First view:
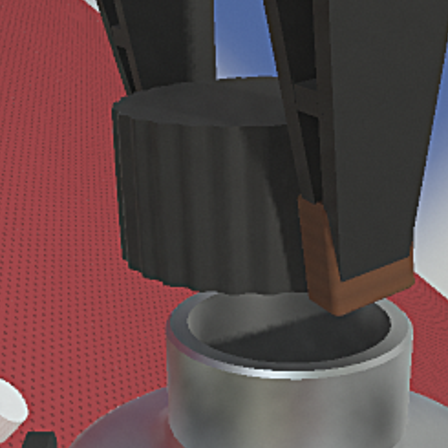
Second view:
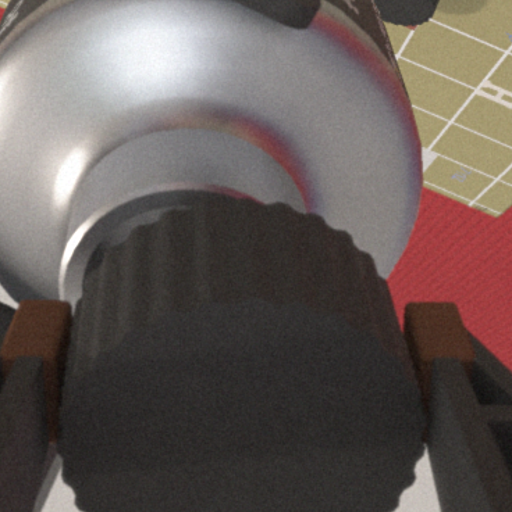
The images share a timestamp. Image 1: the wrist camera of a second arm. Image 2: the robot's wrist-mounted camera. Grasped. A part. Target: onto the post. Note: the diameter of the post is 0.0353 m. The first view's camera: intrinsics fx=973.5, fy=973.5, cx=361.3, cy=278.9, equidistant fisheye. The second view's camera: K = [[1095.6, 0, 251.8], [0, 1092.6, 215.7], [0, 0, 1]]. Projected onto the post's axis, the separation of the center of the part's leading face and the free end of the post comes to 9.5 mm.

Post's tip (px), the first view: (289, 319)
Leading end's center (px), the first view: (267, 242)
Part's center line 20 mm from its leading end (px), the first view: (263, 105)
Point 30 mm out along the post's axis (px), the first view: (294, 109)
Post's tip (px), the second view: (187, 294)
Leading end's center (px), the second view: (234, 337)
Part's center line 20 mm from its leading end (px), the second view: (242, 443)
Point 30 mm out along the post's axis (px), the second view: (182, 451)
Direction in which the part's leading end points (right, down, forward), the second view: [-0.06, -0.51, 0.86]
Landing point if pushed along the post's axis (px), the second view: (233, 293)
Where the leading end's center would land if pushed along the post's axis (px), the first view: (266, 304)
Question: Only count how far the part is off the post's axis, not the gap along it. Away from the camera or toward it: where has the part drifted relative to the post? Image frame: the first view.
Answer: Away from it
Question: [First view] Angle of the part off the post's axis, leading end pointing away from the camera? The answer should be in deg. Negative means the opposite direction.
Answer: 0
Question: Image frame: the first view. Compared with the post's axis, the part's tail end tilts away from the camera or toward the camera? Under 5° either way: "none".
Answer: none
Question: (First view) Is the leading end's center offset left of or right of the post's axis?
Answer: Left
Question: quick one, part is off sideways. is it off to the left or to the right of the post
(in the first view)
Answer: to the left
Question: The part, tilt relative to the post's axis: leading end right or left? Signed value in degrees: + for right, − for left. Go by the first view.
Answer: +2
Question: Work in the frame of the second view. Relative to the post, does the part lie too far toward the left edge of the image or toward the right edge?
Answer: It lies too far toward the right edge.
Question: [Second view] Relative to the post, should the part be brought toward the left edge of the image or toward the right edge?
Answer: It should be brought toward the left edge.
